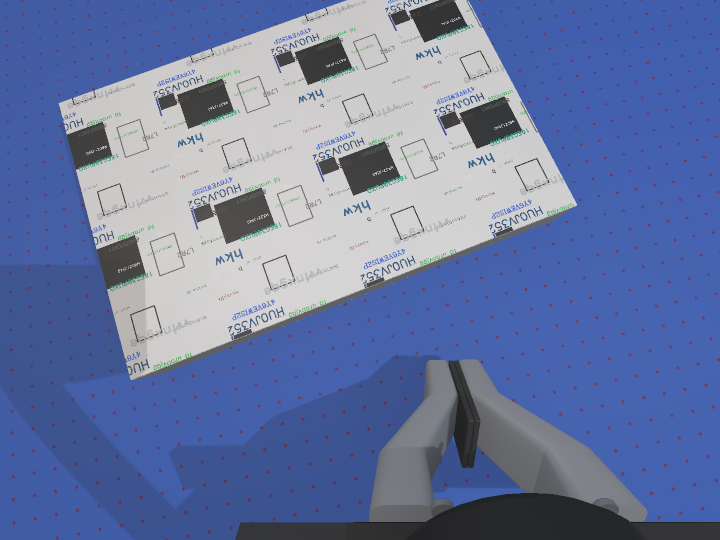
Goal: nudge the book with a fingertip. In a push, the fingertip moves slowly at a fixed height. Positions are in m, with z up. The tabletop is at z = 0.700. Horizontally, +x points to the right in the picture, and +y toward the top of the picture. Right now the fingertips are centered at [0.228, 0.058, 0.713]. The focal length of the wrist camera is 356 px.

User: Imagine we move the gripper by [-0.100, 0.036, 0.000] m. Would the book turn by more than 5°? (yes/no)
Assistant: yes
